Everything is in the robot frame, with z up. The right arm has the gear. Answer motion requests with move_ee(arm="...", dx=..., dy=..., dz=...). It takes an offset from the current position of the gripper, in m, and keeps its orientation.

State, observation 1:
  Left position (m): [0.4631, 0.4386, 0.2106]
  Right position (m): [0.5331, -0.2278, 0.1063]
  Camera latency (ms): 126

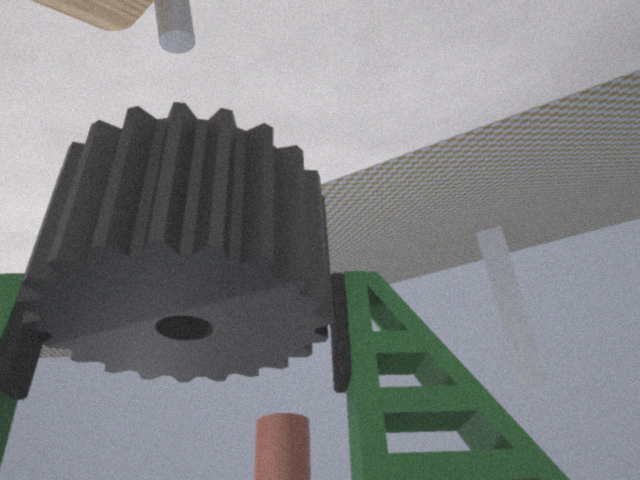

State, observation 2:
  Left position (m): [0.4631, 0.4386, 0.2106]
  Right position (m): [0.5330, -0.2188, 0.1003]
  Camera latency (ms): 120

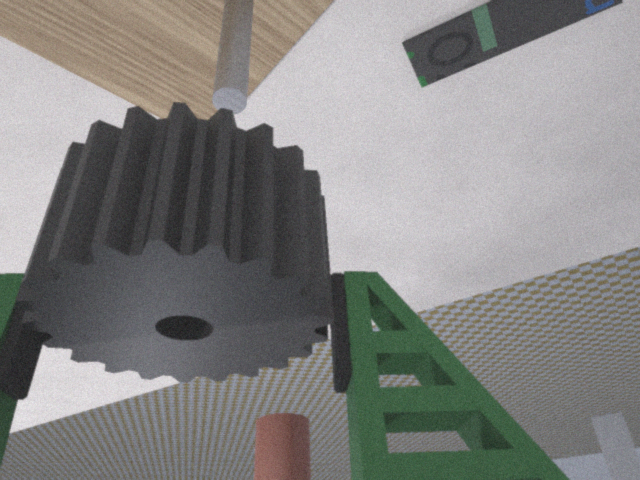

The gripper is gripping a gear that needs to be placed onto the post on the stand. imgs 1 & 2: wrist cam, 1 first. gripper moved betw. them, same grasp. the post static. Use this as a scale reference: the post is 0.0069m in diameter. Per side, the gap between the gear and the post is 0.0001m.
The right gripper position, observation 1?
[0.5331, -0.2278, 0.1063]
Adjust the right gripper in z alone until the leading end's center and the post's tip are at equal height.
move_ee(arm="right", dx=0.0000, dy=0.0000, dz=-0.0328)
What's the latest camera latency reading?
120 ms
